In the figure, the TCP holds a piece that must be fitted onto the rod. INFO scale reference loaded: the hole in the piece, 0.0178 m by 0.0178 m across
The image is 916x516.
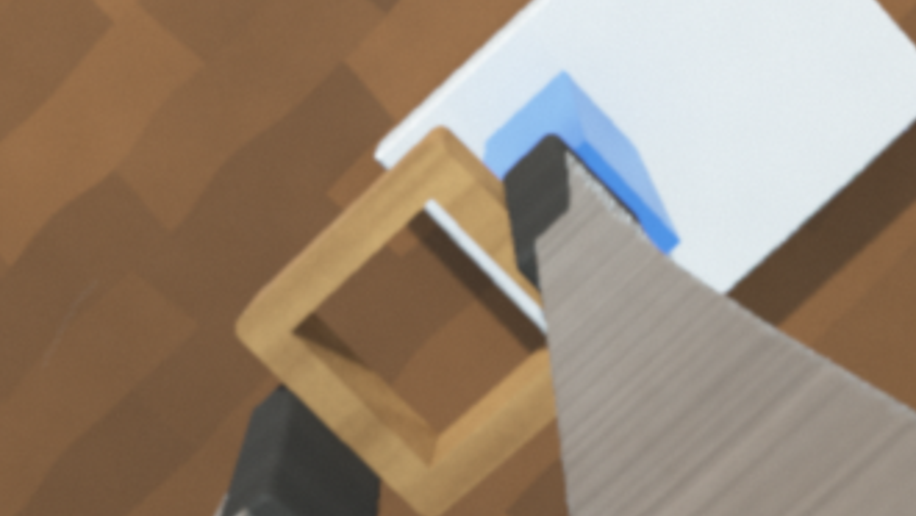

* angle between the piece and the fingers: 6.1°
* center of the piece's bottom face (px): (440, 310)
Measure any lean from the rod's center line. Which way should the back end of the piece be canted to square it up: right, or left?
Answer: It should be canted right.
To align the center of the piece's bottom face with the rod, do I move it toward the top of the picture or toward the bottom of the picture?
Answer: down
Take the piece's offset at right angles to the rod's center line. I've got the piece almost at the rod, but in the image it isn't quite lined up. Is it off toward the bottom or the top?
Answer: top
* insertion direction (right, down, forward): [0.04, -0.17, 0.99]
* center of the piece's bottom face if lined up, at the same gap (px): (602, 336)
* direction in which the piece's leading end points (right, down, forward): [0.11, -0.19, 0.98]
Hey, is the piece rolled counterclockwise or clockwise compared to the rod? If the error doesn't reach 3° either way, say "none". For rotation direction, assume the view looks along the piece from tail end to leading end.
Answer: none
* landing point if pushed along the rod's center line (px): (451, 217)
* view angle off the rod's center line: 14.2°
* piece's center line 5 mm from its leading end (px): (434, 327)
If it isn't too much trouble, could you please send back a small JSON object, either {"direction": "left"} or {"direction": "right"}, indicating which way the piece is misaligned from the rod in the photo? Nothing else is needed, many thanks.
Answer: {"direction": "left"}
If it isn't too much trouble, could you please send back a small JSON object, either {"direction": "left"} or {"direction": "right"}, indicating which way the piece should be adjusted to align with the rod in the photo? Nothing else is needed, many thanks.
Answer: {"direction": "right"}
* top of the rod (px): (581, 239)
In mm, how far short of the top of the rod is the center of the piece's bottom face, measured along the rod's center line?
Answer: Unclear when looking along the axis: about 34 to 53 mm. A side view would help.
